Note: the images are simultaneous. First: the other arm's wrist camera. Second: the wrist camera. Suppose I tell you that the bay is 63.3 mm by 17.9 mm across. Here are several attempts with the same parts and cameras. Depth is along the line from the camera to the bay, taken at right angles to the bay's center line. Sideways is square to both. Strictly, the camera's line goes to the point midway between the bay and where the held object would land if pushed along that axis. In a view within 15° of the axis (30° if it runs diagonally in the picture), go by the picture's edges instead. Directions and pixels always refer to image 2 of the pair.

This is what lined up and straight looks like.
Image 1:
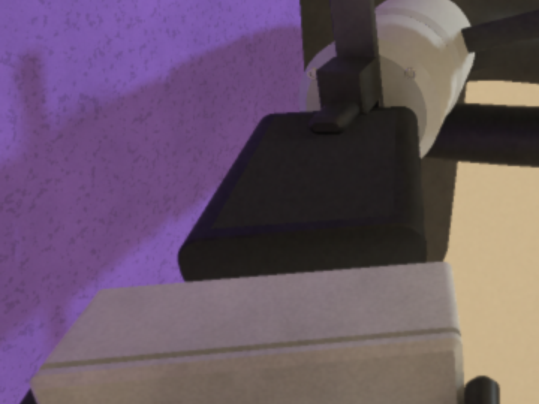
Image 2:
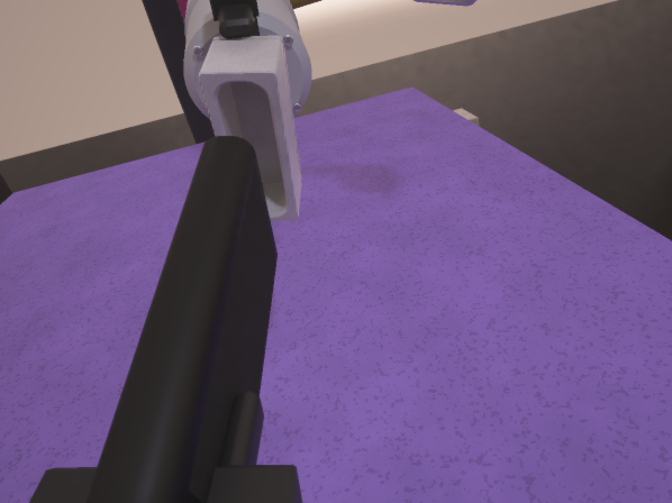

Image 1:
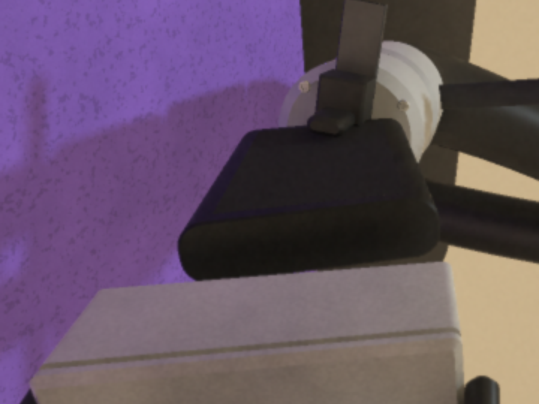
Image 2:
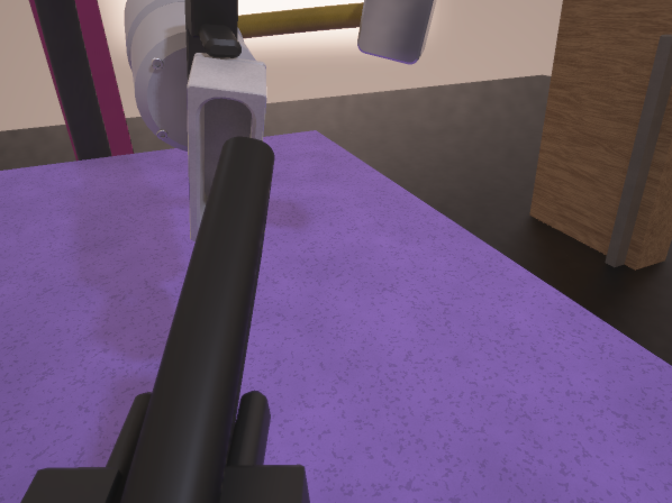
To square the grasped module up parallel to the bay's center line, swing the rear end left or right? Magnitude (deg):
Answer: Right, 7°
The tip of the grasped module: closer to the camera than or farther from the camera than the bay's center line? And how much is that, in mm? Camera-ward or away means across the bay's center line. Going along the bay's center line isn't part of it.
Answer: Closer, 4.0 mm
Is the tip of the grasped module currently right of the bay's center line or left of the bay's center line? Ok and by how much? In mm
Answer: Right, 7.7 mm
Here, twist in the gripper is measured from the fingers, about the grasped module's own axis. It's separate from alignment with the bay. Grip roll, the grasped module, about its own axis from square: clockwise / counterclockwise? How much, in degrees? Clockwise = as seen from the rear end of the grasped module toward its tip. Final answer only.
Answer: Clockwise, 14°
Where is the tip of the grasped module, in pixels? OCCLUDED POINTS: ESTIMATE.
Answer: (244, 207)

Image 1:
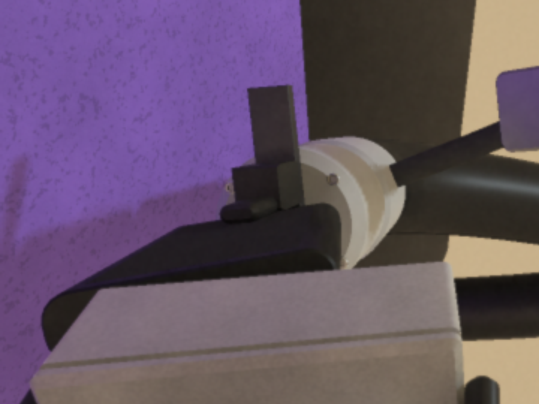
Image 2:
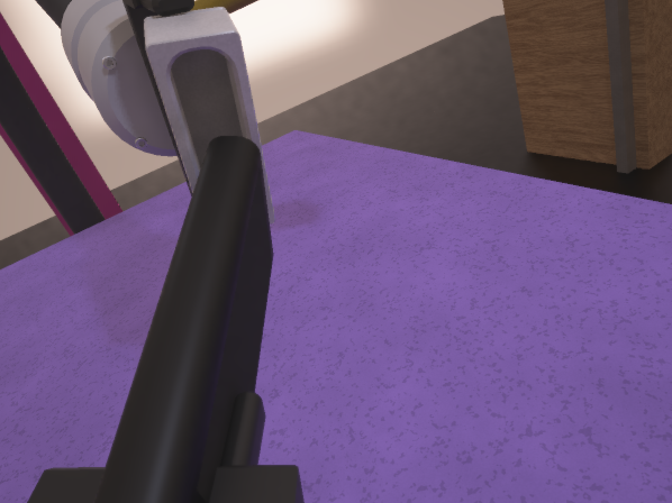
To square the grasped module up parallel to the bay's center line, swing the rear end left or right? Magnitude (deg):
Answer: Right, 20°
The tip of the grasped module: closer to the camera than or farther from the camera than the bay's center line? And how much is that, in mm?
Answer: Farther, 20.1 mm
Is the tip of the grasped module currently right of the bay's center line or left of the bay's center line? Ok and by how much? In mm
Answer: Right, 1.8 mm
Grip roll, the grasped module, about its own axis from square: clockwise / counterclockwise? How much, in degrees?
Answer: Clockwise, 4°
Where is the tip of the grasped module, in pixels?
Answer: (244, 207)

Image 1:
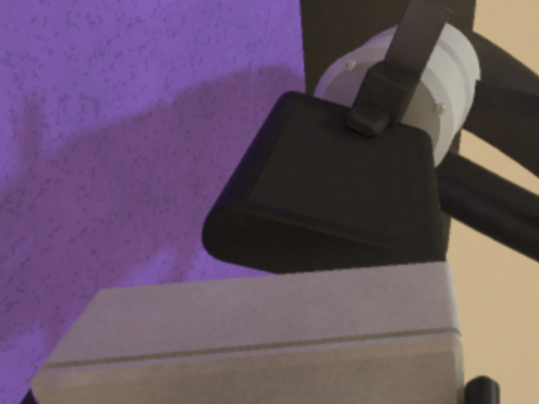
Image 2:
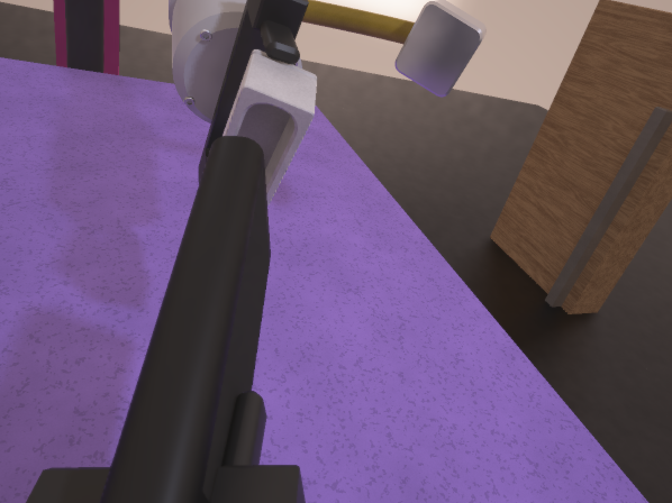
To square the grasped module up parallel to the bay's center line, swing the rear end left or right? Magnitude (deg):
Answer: 0°
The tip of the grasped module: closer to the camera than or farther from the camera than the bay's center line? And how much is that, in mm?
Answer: Closer, 6.1 mm
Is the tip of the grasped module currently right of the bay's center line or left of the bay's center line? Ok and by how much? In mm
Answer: Right, 1.1 mm
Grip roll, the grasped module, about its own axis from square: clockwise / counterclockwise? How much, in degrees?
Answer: Clockwise, 6°
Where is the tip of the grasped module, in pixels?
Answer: (244, 207)

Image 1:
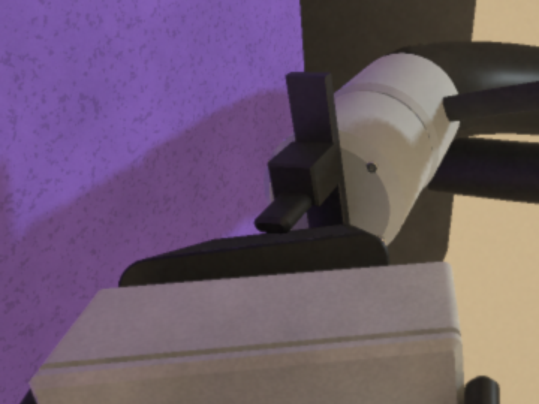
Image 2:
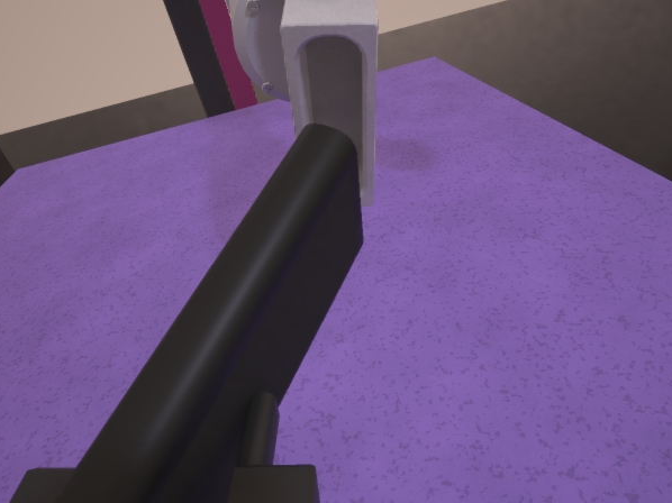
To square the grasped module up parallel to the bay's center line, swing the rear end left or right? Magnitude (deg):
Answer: Right, 25°
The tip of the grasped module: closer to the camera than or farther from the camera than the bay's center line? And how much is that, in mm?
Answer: Farther, 8.8 mm
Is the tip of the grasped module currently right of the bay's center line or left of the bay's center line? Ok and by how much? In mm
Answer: Right, 1.4 mm
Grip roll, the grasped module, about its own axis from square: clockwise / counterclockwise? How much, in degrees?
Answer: Counterclockwise, 2°
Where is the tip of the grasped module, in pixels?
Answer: (338, 193)

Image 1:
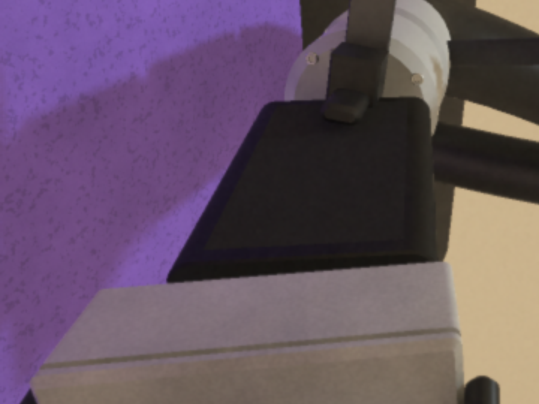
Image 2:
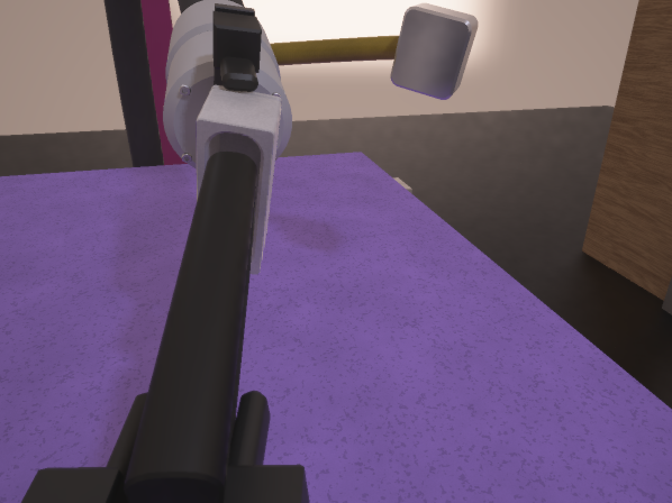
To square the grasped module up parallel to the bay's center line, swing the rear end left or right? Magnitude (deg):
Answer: Left, 4°
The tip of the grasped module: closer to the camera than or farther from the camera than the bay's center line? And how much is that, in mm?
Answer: Closer, 2.6 mm
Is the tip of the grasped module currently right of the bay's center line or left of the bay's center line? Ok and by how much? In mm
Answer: Right, 1.2 mm
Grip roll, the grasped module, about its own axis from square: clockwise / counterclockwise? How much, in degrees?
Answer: Clockwise, 12°
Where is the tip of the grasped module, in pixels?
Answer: (230, 224)
